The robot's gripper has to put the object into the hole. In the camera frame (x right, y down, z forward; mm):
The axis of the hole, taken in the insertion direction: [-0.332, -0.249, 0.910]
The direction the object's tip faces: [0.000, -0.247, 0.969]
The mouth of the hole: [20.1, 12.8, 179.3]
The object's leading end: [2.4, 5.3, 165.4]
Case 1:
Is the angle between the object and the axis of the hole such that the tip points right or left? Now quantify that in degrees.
Right, 19°

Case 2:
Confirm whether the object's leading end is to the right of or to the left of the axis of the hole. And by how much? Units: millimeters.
Left, 20.5 mm

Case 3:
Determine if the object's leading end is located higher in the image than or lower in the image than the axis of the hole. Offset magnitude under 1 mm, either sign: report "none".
Higher
